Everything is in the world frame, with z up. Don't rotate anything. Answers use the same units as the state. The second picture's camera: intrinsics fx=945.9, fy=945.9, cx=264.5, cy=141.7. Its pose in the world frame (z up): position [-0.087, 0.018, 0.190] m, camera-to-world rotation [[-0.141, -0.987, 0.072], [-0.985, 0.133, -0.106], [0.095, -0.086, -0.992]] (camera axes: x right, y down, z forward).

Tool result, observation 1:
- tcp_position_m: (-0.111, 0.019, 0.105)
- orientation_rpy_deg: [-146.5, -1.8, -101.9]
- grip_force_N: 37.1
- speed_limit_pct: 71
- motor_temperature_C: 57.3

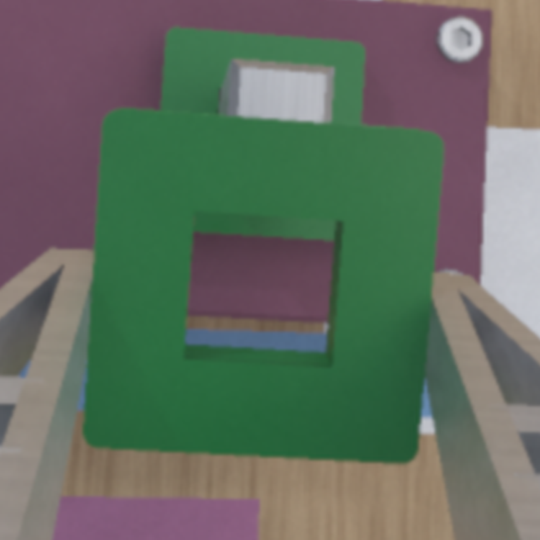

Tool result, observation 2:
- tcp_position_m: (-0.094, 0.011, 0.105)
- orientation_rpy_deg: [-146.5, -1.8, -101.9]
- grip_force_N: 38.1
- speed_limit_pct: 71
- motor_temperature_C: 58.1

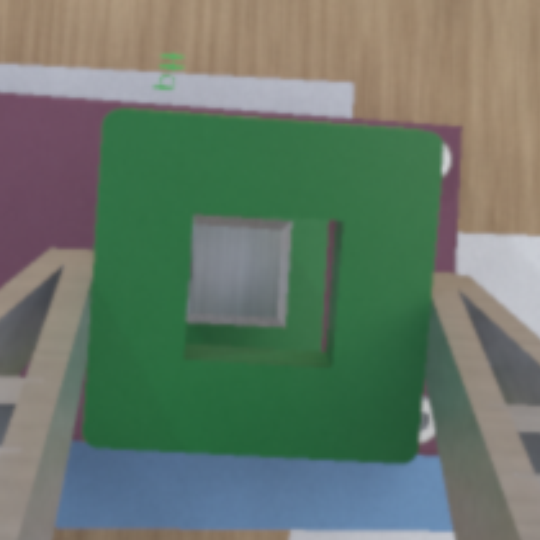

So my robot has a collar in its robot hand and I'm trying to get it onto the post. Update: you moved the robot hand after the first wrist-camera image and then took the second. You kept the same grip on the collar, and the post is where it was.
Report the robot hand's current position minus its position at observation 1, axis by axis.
(0.017, -0.008, 0.000)
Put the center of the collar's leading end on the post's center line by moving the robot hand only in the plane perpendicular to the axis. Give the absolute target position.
(-0.094, 0.012, 0.105)
